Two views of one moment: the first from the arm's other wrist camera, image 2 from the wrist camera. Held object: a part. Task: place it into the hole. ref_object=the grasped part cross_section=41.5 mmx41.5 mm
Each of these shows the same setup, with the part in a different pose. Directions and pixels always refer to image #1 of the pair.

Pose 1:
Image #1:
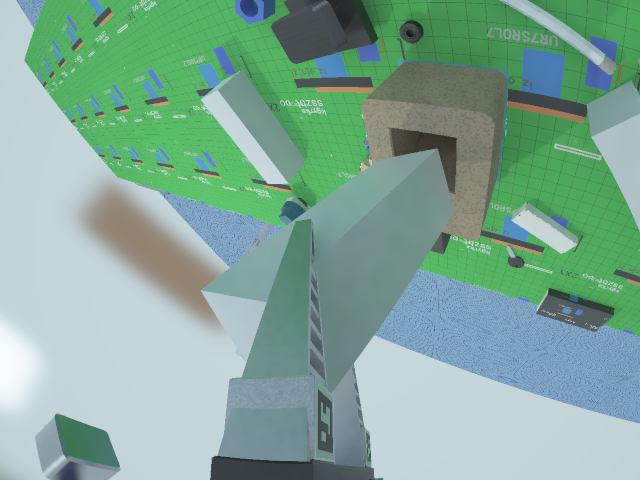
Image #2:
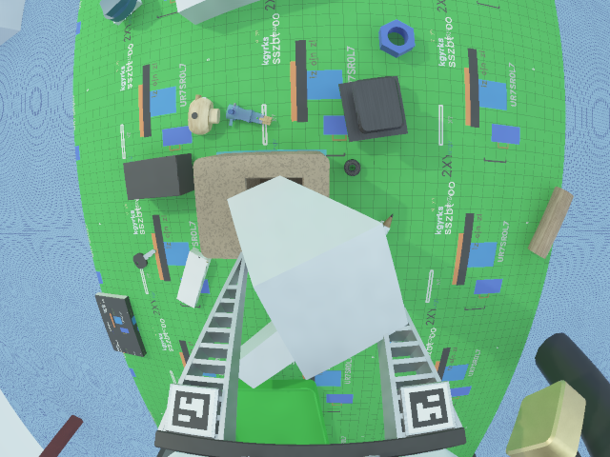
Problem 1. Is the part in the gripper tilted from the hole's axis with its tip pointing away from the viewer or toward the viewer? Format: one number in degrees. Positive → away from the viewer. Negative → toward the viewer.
16

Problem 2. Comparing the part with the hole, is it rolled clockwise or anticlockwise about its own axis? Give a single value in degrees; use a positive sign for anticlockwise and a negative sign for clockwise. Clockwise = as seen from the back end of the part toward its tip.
21

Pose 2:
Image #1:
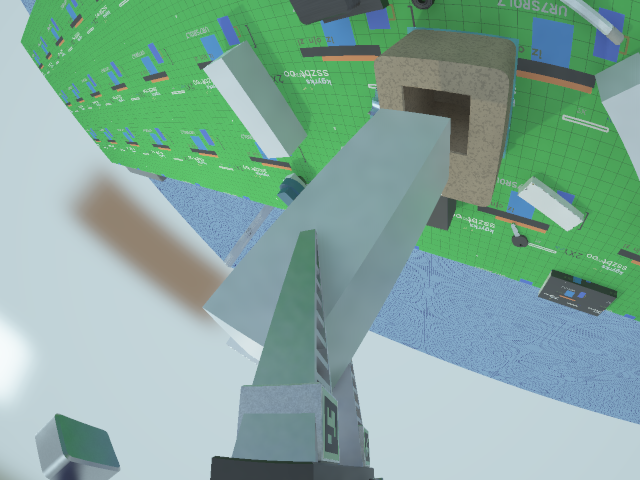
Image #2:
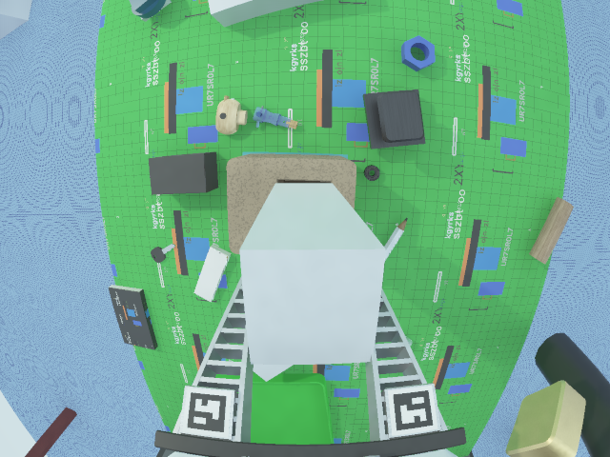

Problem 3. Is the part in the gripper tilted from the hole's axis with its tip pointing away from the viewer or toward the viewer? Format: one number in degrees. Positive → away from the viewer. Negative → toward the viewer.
1

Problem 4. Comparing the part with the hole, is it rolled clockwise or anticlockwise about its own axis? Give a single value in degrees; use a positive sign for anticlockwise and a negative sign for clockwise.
1

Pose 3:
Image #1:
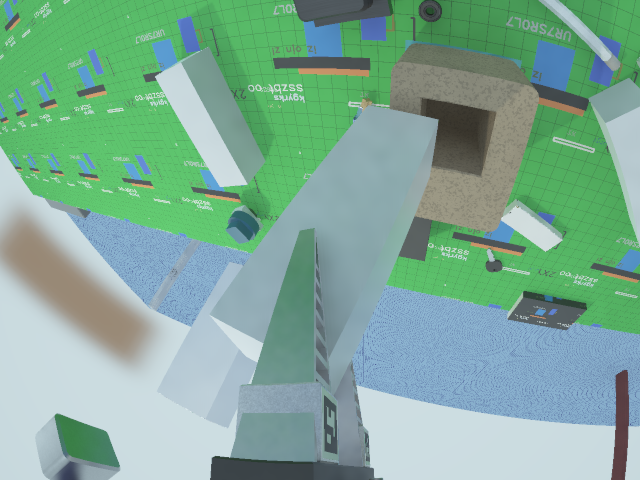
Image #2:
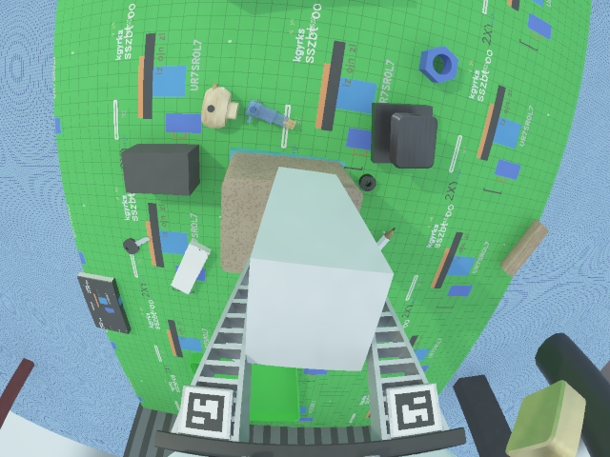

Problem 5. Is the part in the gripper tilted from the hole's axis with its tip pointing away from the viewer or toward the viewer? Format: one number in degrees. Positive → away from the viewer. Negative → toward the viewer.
-7

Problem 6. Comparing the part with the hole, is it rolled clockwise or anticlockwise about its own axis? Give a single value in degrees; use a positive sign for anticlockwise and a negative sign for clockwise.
-1

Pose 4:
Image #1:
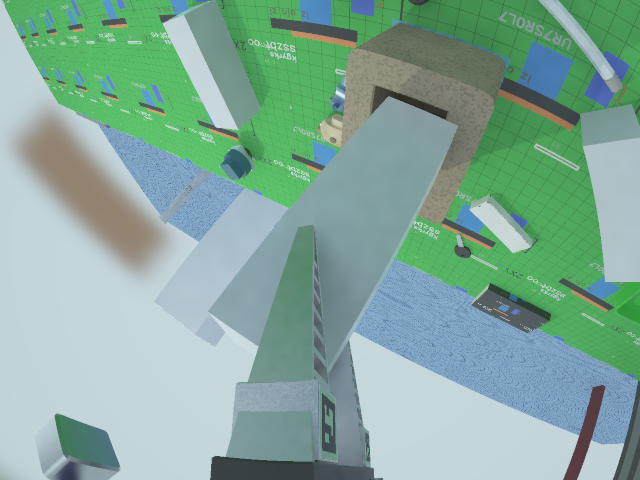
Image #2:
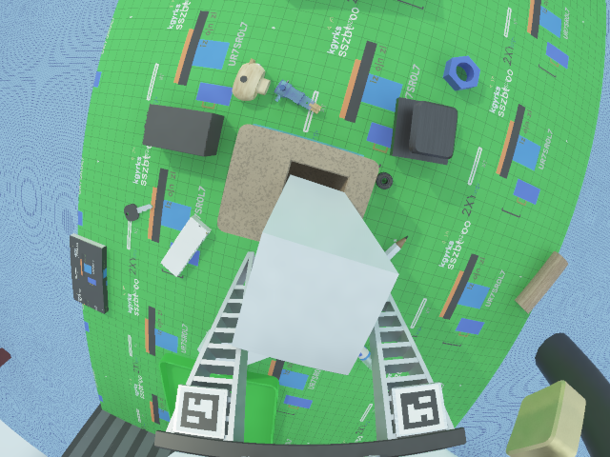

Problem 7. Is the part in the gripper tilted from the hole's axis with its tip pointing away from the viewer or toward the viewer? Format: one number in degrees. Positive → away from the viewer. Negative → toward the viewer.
-2

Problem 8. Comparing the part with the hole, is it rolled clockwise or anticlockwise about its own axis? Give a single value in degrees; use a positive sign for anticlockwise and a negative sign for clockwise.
-2
